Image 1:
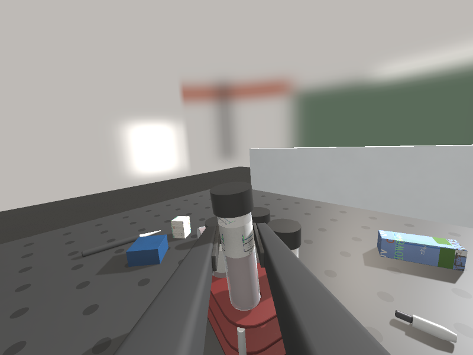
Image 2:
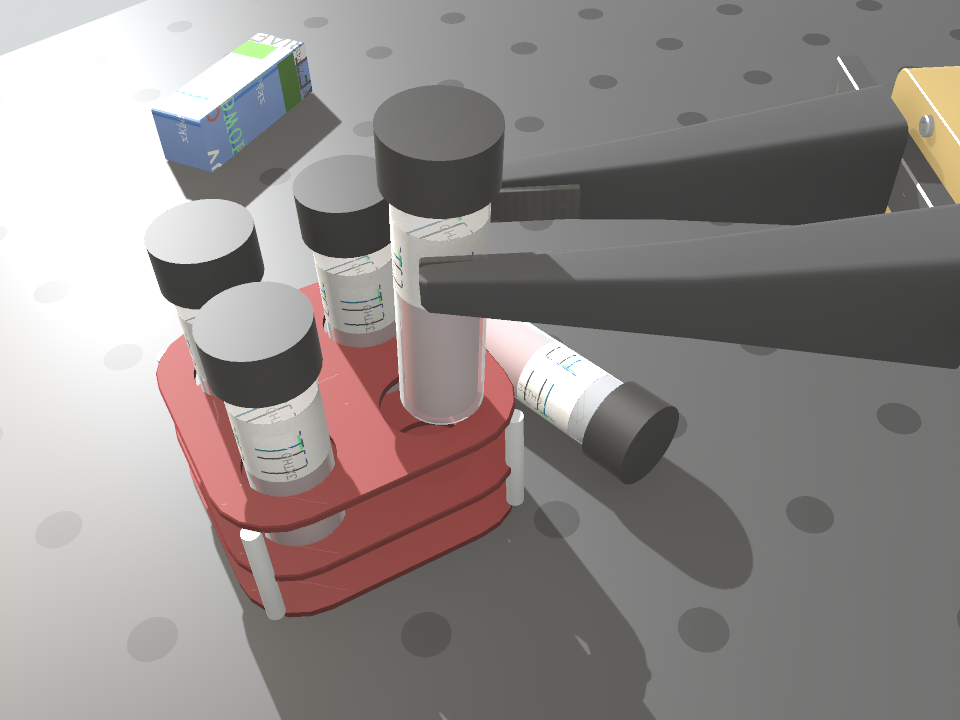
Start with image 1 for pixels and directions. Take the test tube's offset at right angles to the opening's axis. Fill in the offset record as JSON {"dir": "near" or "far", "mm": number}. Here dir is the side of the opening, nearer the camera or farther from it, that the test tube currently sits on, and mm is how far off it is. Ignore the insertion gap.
{"dir": "near", "mm": 4.7}
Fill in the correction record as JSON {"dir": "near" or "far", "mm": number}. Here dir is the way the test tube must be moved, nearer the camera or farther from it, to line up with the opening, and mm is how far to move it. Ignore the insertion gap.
{"dir": "far", "mm": 4.7}
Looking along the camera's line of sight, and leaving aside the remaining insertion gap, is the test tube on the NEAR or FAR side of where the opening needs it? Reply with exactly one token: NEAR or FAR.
NEAR
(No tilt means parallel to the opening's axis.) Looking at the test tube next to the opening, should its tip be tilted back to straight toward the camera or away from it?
Its tip should be tilted back toward the camera.
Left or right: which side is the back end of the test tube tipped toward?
Left
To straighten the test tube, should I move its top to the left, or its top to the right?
Top to the right
